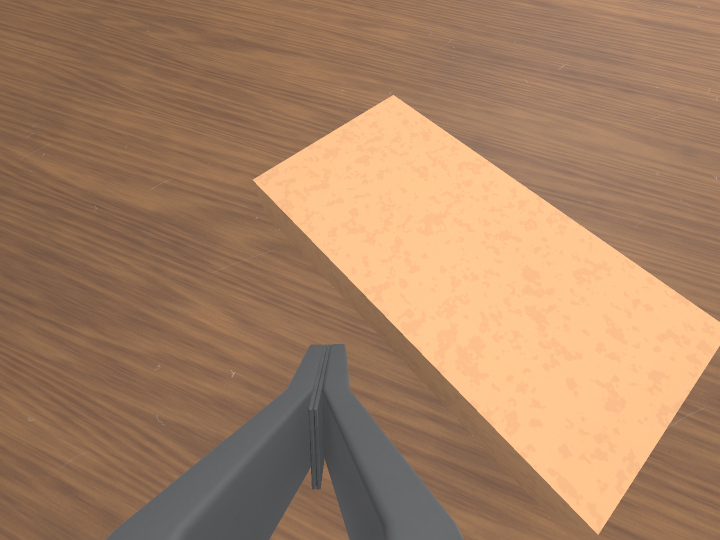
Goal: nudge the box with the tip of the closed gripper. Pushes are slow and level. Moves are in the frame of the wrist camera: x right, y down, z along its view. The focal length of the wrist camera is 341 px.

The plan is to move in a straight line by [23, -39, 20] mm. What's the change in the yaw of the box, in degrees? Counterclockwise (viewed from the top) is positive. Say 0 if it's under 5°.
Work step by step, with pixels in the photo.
The push goes from [328, 372] to [390, 258].
In the photo, it goes mostly up.
The center of mass is at [455, 262]. Projected to the push's height, it's at [456, 258].
The push's line passes left of the center of mass.
Pushing up, left of the center of mass, turns it clockwise.
Answer: -18
